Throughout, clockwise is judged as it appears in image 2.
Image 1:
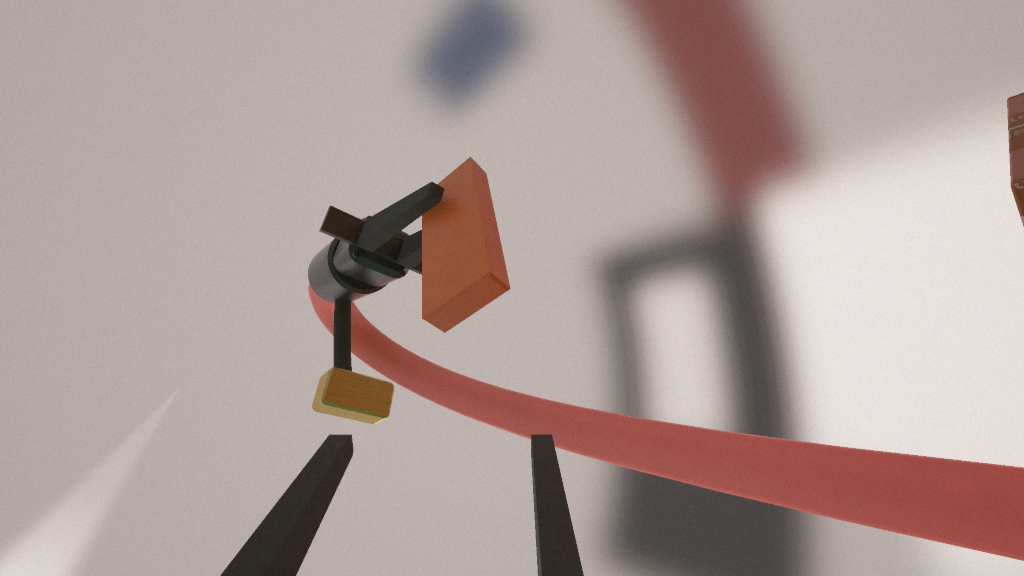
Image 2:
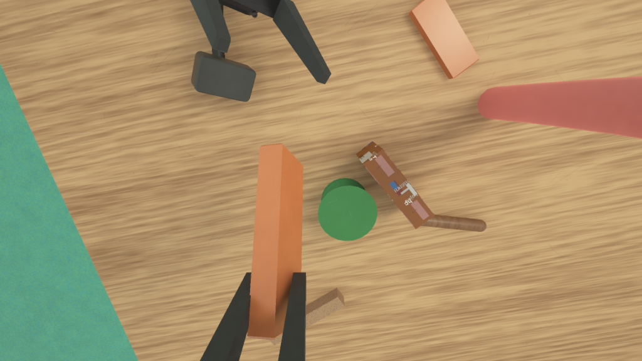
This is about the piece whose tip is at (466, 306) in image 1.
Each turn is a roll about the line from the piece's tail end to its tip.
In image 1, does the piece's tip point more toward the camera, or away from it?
Toward
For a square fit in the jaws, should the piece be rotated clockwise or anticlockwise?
Clockwise
